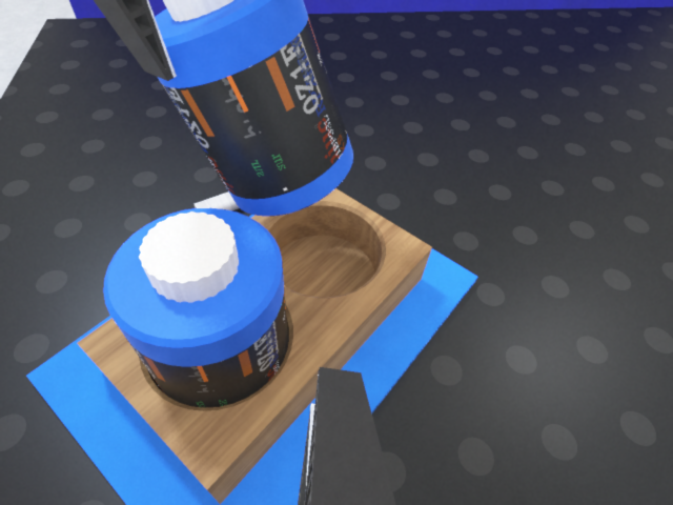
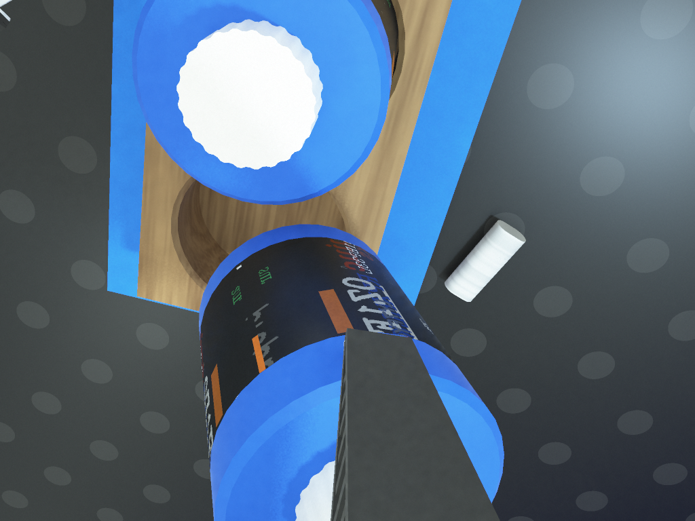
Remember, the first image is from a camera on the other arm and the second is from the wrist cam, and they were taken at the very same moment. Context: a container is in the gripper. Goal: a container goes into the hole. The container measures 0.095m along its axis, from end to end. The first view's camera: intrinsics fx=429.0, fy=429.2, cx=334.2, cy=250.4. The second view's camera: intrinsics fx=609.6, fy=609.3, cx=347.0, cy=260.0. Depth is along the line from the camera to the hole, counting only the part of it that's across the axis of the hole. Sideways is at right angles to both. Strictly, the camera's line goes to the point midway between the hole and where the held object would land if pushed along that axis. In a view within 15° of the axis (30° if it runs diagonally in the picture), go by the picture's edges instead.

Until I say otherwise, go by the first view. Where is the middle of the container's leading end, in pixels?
(293, 174)
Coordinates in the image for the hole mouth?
(322, 245)
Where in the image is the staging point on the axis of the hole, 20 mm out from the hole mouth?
(323, 220)
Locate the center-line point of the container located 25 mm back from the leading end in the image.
(273, 132)
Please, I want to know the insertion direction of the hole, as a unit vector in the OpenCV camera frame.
[-0.05, 0.63, 0.77]
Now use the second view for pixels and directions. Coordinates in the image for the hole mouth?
(260, 241)
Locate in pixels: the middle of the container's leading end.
(298, 312)
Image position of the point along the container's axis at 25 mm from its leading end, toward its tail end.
(314, 354)
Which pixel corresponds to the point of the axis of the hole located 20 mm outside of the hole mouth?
(248, 268)
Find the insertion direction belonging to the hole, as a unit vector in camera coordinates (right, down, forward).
[0.10, -0.51, 0.86]
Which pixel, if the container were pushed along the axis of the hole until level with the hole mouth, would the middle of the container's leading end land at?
(315, 255)
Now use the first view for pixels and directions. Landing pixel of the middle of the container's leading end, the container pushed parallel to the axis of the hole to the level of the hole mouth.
(295, 225)
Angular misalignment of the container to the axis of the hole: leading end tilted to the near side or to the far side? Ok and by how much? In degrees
6° to the near side
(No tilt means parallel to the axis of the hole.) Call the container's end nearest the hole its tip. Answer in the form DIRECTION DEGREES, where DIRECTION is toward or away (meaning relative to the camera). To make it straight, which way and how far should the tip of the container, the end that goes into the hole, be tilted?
away 6
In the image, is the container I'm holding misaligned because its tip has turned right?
Yes
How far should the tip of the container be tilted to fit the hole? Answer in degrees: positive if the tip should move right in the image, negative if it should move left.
-20°
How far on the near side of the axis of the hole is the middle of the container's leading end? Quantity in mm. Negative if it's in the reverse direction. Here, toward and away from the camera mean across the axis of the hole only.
-15
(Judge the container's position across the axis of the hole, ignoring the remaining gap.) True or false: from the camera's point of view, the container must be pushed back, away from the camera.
False
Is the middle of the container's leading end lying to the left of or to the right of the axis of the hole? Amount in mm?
16 mm left
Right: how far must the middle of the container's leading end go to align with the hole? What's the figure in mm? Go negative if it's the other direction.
+16
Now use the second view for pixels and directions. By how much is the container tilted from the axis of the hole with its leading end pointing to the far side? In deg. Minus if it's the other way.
+12
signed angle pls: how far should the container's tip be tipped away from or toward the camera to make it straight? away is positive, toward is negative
-12°
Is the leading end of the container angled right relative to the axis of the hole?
no
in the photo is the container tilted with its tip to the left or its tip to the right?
left
